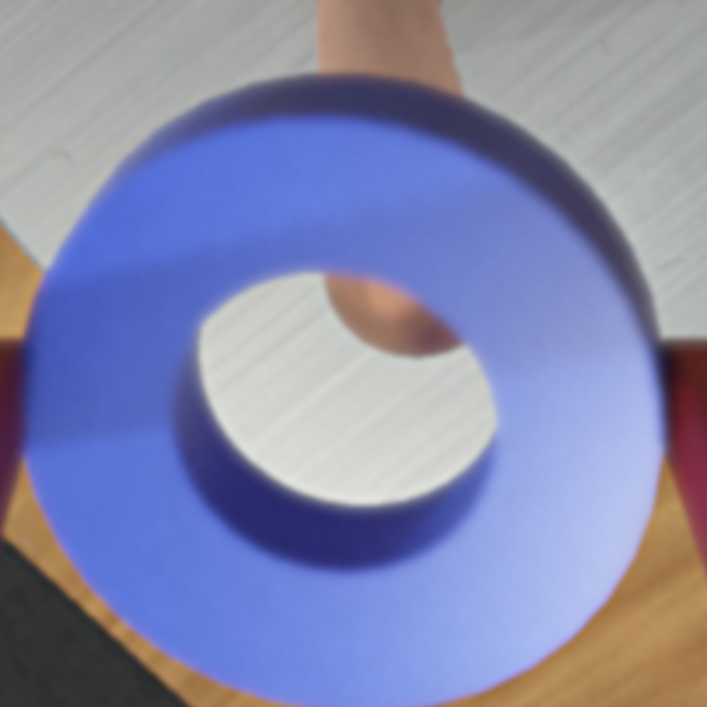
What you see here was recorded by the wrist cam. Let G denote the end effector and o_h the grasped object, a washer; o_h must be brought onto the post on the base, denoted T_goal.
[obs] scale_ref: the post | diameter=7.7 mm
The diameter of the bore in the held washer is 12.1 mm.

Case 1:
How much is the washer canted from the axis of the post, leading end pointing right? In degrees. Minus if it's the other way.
10
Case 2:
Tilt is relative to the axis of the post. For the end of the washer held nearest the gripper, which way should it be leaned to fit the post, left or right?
right
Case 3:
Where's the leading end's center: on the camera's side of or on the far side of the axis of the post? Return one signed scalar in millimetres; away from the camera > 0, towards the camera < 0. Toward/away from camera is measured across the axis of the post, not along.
1.8
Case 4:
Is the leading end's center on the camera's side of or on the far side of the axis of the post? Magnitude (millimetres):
1.8 mm to the far side
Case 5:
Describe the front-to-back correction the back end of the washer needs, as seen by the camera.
Leaning toward the camera
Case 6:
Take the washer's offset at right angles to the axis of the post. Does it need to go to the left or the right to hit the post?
right
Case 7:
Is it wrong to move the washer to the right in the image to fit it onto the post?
No
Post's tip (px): (418, 279)
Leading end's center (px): (353, 362)
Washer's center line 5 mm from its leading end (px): (334, 420)
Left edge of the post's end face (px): (367, 284)
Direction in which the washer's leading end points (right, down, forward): [0.16, -0.29, 0.94]
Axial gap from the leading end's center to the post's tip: 4.3 mm
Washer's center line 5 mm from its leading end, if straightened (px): (356, 404)
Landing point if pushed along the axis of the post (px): (351, 329)
